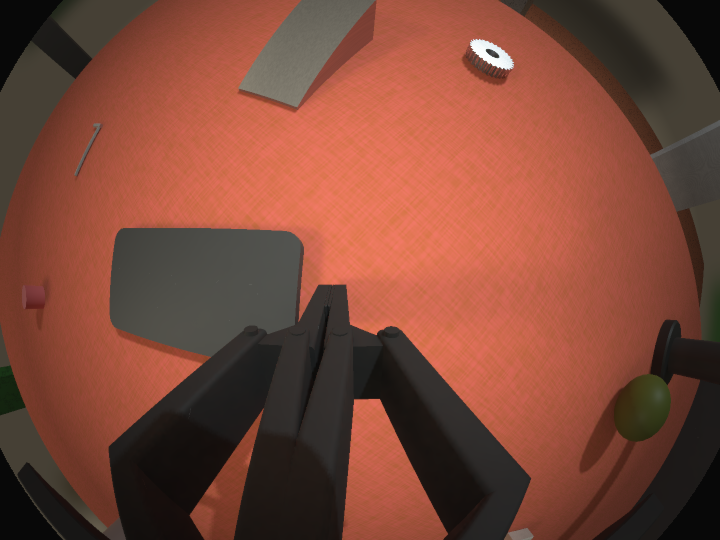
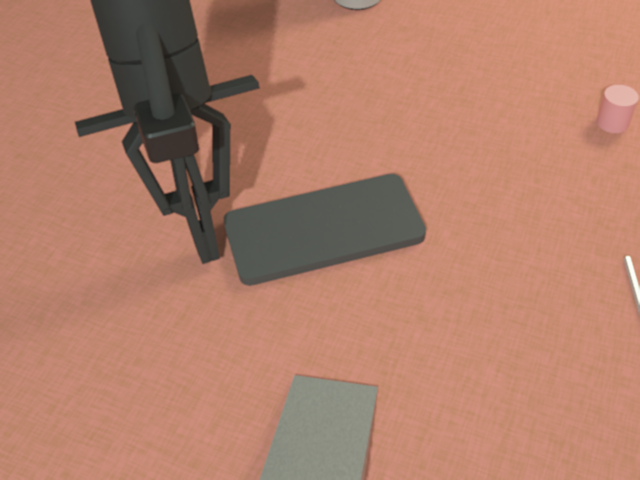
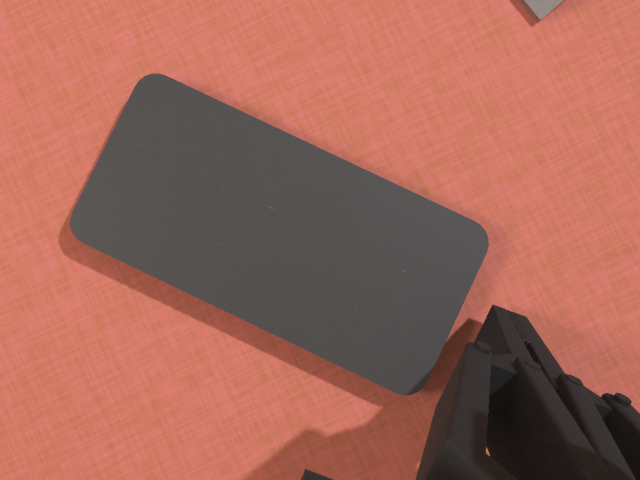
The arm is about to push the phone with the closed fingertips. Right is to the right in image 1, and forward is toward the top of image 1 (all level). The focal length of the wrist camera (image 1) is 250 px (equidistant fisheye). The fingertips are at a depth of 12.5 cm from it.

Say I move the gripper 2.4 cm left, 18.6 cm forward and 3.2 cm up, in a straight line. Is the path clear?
Yes.
